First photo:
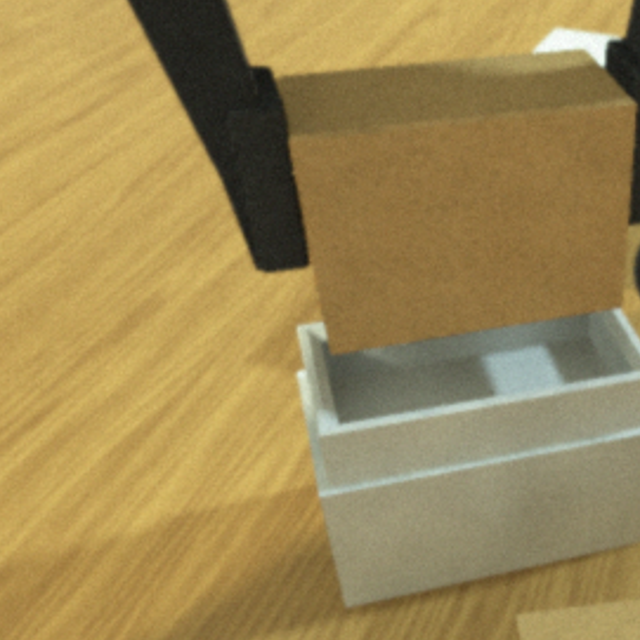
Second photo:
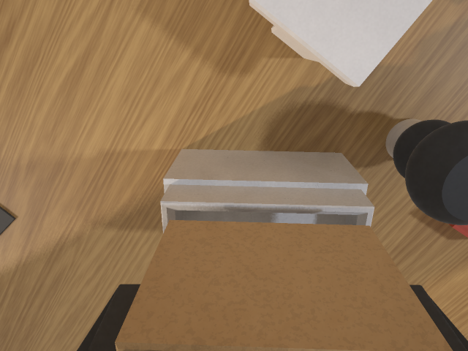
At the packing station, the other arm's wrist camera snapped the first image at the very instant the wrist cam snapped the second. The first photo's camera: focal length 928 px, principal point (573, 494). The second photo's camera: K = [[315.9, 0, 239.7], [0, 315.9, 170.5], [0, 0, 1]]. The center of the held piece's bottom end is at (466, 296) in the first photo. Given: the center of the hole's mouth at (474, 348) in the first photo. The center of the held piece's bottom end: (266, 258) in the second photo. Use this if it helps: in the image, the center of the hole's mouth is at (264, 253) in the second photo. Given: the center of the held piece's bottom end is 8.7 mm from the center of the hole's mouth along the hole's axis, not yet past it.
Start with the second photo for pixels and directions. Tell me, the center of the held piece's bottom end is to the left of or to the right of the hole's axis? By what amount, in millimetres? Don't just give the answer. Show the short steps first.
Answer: Leading end at (266, 258), hole at (264, 253)
Gap along the axis ≈ 8.7 mm
Pushed straight in, it lands at (265, 240)
Its miss has a component of 1.6 px to the right
Scale that way ≈ 3.23 px/mm
Offset = 1.6 / 3.23 = 0.5 mm
Answer: 0.5 mm right
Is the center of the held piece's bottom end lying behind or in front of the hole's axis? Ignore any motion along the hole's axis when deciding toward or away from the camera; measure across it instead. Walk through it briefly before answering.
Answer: The second photo: leading end at (266, 258), hole at (264, 253)
The first photo: leading end at (466, 296), hole at (474, 348)
Let g be the gap along the axis, d the offset away from the second photo's camera, and s the offset to the right in the second photo
s ≈ 0.5 mm
In the second photo it looks 1.6 mm out along the axis: 0.6 g + 0.8 d = 1.6
In the first photo it looks 9.7 mm out along the axis: 0.81 g - 0.55 d + 0.18 s = 9.7
Solving: g = 8.8 mm, d = -4.6 mm
Answer: in front
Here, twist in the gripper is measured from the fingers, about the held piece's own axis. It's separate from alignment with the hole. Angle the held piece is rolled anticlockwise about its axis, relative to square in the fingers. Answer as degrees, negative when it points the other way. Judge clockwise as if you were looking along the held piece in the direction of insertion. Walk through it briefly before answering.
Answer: Across its leading end, its midline runs from (175, 256) to (358, 261)
Square in the fingers, that would run from (175, 257) to (359, 260)
So it's rolled about 1° clockwise
Answer: -1
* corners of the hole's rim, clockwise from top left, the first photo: (318, 332), (590, 290), (635, 365), (337, 417)
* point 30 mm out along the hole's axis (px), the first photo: (465, 202)
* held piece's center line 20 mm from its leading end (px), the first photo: (459, 197)
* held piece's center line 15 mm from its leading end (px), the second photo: (270, 298)
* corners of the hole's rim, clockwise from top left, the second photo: (173, 213), (360, 218), (347, 289), (178, 284)
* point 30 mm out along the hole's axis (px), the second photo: (271, 334)
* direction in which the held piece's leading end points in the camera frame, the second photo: [0.02, -0.37, 0.93]
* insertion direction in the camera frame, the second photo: [0.02, -0.37, 0.93]
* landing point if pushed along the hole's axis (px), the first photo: (469, 335)
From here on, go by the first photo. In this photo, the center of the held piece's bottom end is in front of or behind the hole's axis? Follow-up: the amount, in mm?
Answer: 4.4 mm behind
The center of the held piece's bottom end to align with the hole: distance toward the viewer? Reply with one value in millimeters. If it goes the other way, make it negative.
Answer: +4.4
